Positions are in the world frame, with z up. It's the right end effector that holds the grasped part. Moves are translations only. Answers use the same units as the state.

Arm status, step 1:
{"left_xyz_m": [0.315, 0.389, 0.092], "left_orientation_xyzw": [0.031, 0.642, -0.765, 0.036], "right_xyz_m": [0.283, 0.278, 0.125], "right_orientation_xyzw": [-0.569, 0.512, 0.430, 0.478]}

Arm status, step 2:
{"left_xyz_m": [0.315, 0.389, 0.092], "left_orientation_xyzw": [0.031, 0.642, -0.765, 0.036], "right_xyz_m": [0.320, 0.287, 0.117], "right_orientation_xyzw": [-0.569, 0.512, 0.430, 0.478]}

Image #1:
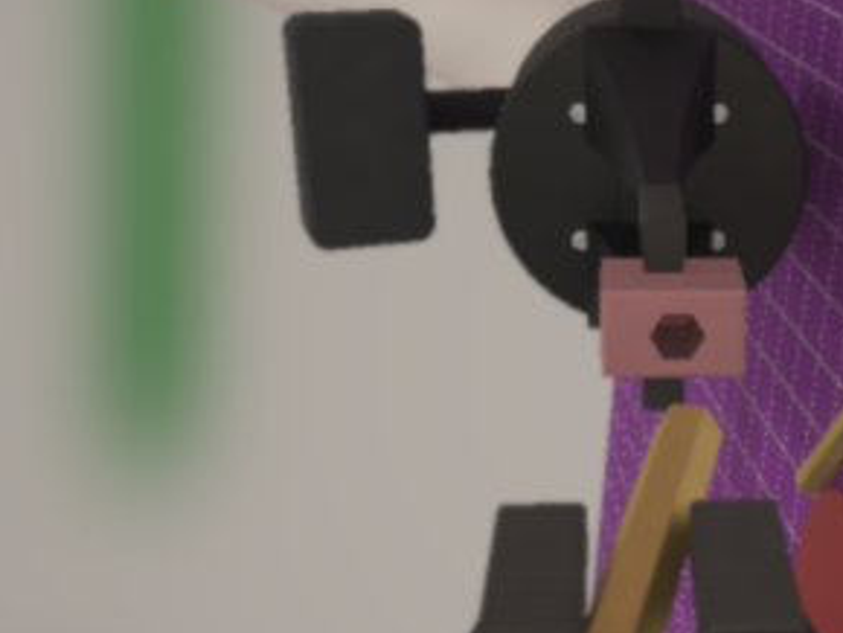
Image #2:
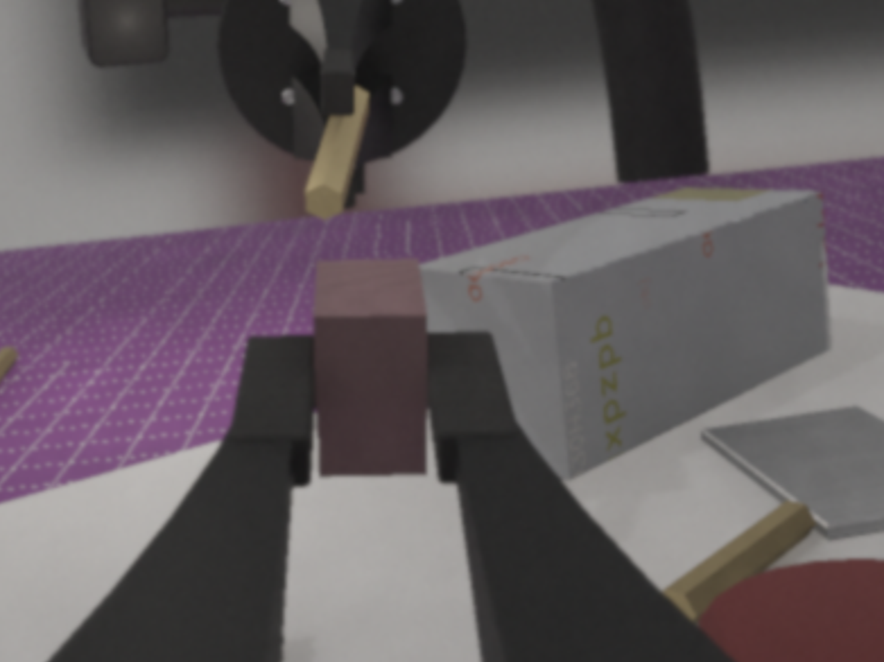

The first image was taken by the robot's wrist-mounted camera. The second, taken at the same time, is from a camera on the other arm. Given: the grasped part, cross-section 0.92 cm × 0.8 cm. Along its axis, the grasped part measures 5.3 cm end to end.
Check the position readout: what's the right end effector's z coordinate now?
0.117 m

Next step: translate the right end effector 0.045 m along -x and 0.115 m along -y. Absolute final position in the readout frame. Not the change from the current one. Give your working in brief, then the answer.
Now at [0.320, 0.287, 0.117]
Move by [-0.045, -0.115, 0.000]
x: 0.320 - 0.045 = 0.275
y: 0.287 - 0.115 = 0.172
z: 0.117 + 0.000 = 0.117
Answer: [0.275, 0.172, 0.117]

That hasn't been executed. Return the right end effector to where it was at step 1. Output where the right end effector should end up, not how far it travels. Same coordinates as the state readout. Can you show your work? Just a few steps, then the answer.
Now at [0.320, 0.287, 0.117]
Move by [-0.037, -0.009, 0.008]
x: 0.320 - 0.037 = 0.283
y: 0.287 - 0.009 = 0.278
z: 0.117 + 0.008 = 0.125
Answer: [0.283, 0.278, 0.125]
